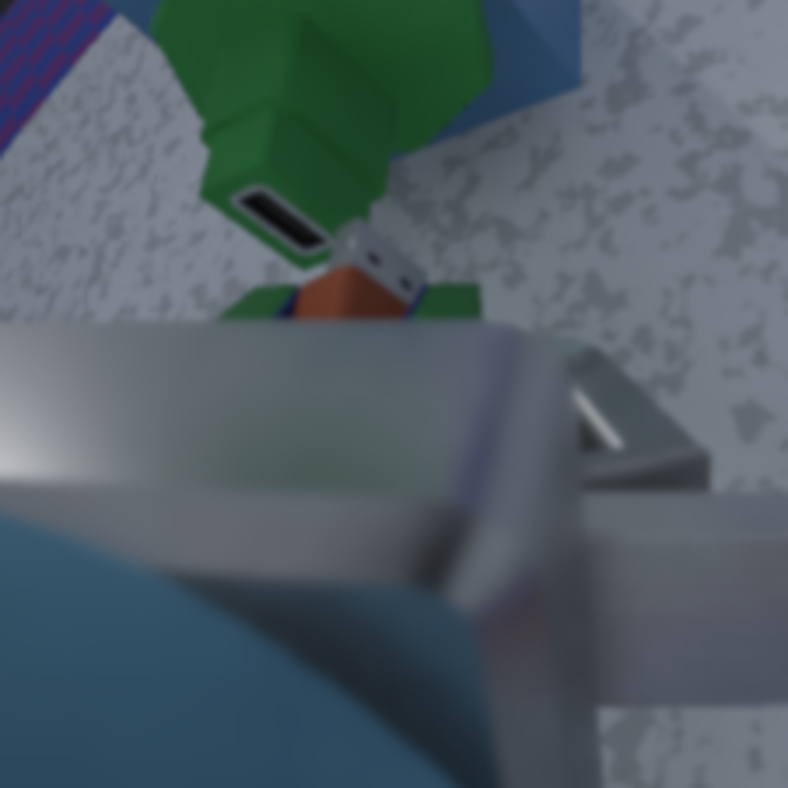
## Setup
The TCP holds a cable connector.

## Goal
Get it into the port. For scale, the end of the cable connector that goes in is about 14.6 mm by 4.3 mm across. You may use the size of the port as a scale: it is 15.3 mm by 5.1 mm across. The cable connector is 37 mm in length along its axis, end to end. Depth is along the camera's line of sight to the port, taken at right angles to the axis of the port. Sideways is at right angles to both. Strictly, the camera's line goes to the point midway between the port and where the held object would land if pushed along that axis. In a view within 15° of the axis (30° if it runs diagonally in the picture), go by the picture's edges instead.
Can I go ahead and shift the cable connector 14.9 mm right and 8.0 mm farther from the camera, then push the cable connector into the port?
No. That move goes the wrong way. Tilt the cable connector's back end 5° right and 3° farther from the camera, pivoting on its tip. Turn it 5° clockwise, as seen from its back end. Shift the cable connector 14.9 mm left and 8.0 mm farther from the camera. Then guide it straight in.

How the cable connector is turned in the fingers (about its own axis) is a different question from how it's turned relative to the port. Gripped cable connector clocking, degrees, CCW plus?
+29°
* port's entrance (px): (283, 221)
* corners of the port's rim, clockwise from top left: (235, 200), (260, 188), (329, 241), (304, 251)
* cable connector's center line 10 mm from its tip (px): (371, 310)
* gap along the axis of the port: 7.8 mm
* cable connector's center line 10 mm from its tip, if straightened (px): (377, 313)
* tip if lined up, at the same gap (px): (275, 266)
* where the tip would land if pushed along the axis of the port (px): (389, 204)
